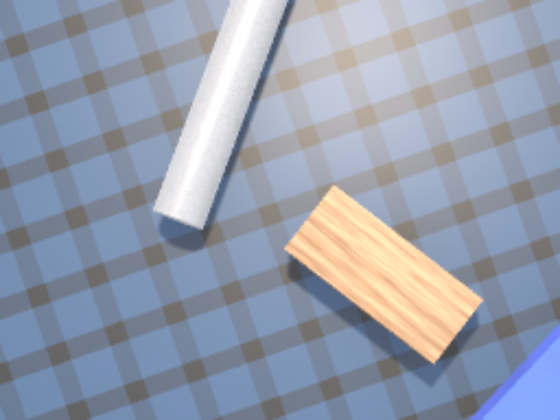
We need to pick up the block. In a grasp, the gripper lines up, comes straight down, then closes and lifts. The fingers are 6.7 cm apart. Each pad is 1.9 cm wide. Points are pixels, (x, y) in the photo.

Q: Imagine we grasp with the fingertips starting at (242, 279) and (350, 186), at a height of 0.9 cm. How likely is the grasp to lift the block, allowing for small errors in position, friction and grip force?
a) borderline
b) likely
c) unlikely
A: a
